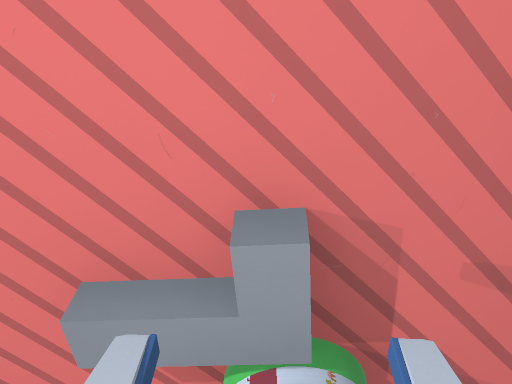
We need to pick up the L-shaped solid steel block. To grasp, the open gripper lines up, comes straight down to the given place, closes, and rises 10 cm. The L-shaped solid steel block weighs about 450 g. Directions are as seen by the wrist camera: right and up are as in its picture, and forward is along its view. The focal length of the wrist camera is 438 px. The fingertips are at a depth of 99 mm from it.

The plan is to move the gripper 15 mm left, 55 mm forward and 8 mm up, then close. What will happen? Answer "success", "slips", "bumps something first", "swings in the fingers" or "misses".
bumps something first
